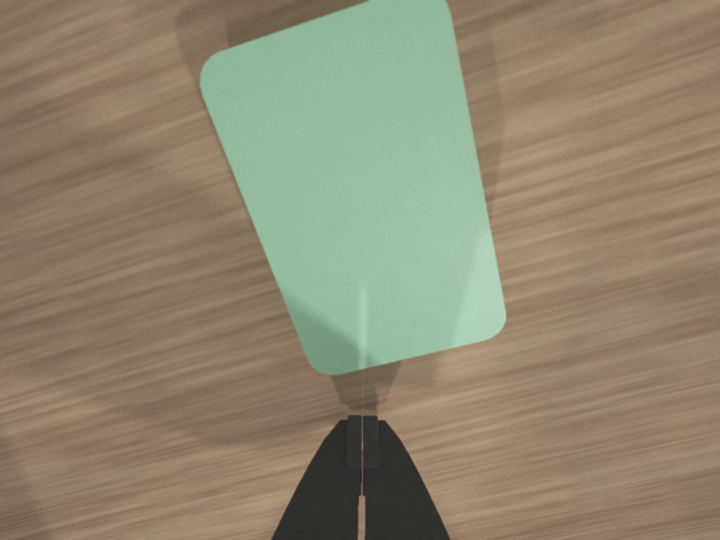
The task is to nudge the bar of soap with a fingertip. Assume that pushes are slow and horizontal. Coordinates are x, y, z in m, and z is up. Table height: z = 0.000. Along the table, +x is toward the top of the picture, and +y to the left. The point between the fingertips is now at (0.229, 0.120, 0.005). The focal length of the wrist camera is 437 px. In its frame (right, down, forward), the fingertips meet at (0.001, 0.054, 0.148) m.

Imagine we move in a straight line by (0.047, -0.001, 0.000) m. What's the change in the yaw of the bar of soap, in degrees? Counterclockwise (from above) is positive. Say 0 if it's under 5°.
0

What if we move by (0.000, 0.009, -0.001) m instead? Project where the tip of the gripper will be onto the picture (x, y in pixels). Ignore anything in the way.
(337, 426)

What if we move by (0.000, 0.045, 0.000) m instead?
(229, 427)

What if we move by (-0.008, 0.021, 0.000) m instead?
(301, 446)
